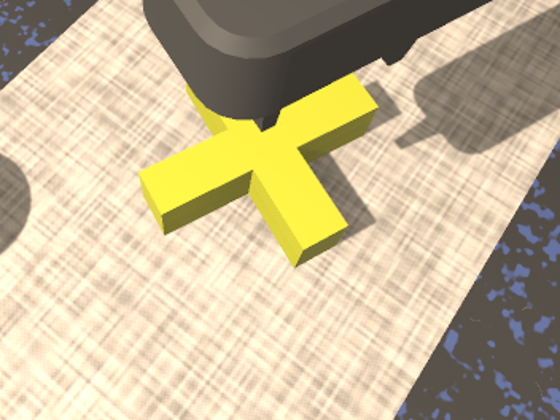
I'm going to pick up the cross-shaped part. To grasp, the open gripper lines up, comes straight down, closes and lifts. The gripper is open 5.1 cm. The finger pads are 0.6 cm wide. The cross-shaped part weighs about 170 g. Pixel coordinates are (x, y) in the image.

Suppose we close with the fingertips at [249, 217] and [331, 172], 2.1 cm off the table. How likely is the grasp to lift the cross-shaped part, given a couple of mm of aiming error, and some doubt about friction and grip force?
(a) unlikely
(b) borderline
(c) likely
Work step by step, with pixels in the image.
Way in: clear.
The fingers overlap it by 1.2 cm from their tips.
Width at the pads: 2.5 cm
Once gripped, the pads press on it head-on.
Weight: about 170 g
Center of mass: [259, 152], 3.0 cm horizontally from the middle of where it's gripped
The pads can hold that.
Answer: c
